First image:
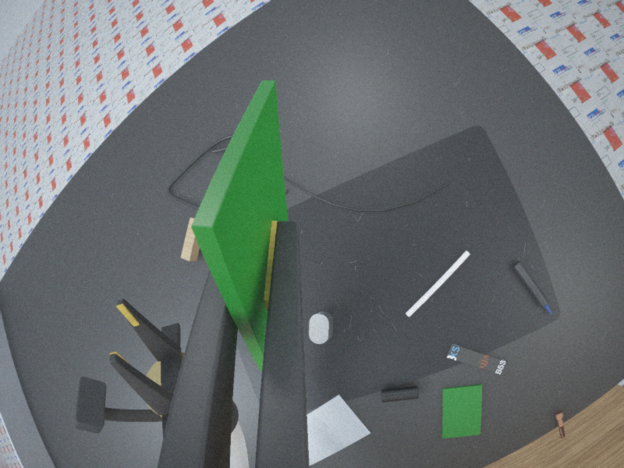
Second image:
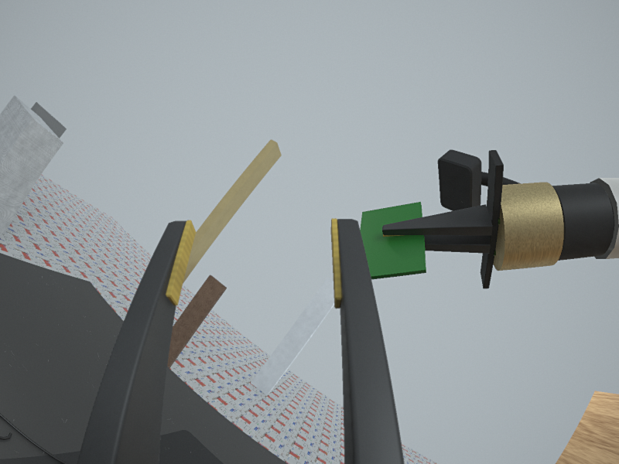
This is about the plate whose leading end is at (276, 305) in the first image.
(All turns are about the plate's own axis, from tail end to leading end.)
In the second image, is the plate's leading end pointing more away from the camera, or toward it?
toward
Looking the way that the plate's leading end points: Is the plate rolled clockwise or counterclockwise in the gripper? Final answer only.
clockwise
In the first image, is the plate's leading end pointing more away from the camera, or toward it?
away
